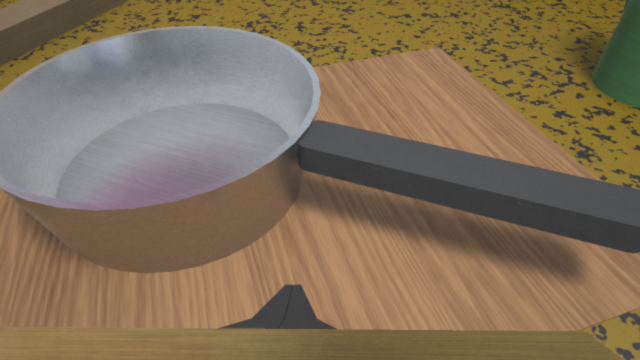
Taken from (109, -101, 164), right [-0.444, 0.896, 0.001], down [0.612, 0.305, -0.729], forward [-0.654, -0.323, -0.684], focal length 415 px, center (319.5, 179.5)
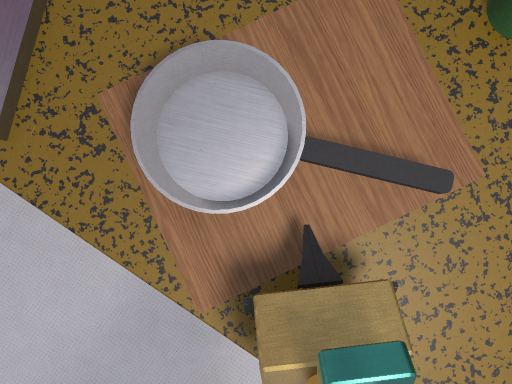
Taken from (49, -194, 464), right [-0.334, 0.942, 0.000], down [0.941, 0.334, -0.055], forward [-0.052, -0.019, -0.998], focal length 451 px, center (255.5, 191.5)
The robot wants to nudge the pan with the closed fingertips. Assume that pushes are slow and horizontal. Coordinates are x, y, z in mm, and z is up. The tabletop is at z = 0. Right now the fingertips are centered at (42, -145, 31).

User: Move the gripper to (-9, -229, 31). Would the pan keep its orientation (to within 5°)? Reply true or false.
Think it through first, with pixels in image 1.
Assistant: The push goes from (293, 297) to (198, 152).
In image 1, it goes mostly up.
The center of mass is at (190, 149). Projected to the push's height, it's at (185, 132).
The push's line passes through the center of mass.
Pushing up, through the center of mass, slides it with almost no turn.
Answer: true
